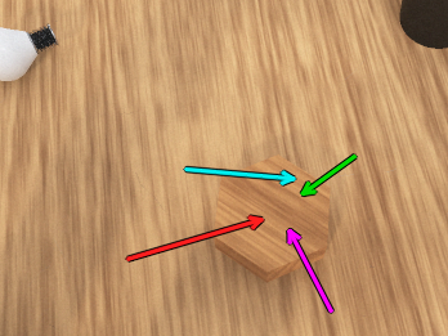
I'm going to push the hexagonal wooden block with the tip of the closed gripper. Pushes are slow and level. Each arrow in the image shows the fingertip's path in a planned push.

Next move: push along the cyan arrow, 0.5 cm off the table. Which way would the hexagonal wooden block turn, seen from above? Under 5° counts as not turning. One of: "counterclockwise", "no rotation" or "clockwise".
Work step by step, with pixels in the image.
The push goes from (186, 169) to (293, 178).
In the image, it goes mostly right.
The center of mass is at (272, 217).
The push's line passes above the center of mass.
Pushing right, above the center of mass, turns it clockwise.
Answer: clockwise
